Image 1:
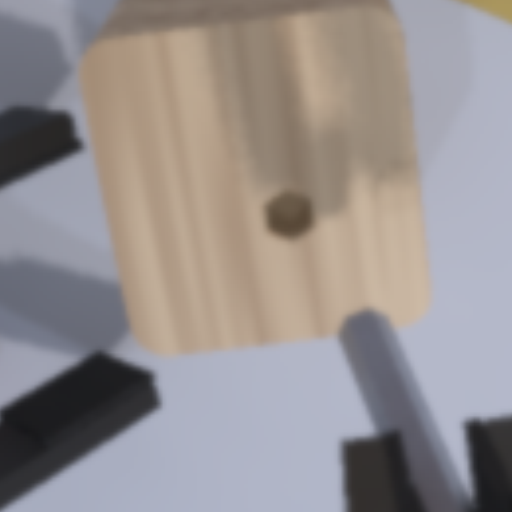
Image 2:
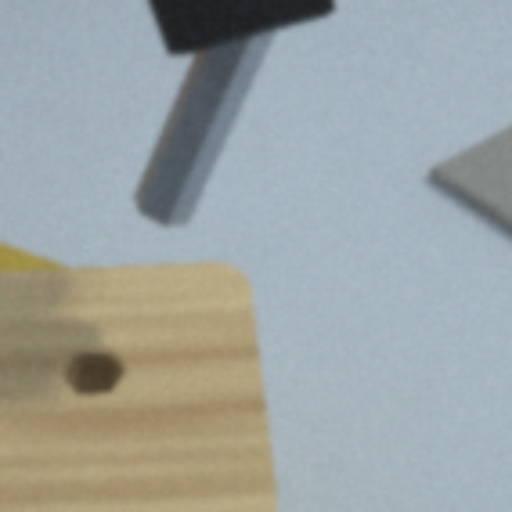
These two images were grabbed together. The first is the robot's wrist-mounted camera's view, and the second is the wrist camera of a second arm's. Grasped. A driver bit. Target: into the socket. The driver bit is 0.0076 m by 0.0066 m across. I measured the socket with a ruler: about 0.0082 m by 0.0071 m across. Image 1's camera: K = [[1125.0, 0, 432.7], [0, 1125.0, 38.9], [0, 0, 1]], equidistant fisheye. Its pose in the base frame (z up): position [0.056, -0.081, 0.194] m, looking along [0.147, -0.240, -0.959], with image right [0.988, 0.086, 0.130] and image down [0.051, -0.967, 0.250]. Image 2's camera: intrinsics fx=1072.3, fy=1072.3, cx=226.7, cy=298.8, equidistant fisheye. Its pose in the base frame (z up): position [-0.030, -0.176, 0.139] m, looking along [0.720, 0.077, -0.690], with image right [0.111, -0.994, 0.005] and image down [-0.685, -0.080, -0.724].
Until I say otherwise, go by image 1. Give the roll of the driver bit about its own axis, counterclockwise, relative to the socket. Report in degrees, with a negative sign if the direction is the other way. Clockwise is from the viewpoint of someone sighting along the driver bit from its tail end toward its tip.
-22
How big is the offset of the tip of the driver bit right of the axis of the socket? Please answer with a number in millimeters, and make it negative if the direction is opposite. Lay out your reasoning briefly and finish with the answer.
Tip at [361, 323], socket at [289, 216]
Gap along the axis ≈ 18.7 mm
Pushed straight in, it lands at [352, 264]
Its miss has a component of 59.0 px right
Scale that way ≈ 6.57 px/mm
Offset = 59.0 / 6.57 = 9.0 mm
Answer: 9.0
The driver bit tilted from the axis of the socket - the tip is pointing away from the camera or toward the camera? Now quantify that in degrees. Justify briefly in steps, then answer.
Tip at [361, 323]
30 mm back along its center line: [438, 502]
If it were straight, that would be at [380, 446]
The difference has a component of 77.1 px away from the camera
At about 6.55 px/mm, that's 77.1 / 6.55 = 11.8 mm
Its tail end leans asin(11.8 / 30) = 23° that way, so its tip points toward the camera
Answer: toward, 23°
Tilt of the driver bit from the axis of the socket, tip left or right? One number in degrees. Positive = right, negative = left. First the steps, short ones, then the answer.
Tip at [361, 323]
30 mm back along its center line: [438, 502]
If it were straight, that would be at [380, 446]
The difference has a component of 55.3 px right
At about 8.4 px/mm, that's 55.3 / 8.4 = 6.6 mm
Its tail end leans asin(6.6 / 30) = 13° that way, so its tip points left
Answer: -13
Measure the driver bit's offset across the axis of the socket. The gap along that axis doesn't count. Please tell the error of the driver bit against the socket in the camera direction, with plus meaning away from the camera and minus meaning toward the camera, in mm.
+9.1 mm
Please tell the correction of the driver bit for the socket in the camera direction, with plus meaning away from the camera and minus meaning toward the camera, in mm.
-9.1 mm
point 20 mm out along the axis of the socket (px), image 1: [290, 275]
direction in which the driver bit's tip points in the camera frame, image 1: [-0.35, -0.59, 0.73]
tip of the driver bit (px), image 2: [159, 213]
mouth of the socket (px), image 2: [93, 371]
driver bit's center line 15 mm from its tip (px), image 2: [206, 106]
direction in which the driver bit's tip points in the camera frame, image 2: [-0.39, 0.80, 0.45]
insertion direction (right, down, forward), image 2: [-0.01, 0.72, 0.69]
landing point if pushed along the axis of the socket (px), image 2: [164, 321]
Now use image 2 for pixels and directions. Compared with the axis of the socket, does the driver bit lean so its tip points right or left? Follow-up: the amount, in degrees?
left, 24°
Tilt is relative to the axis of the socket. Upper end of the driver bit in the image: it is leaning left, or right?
right
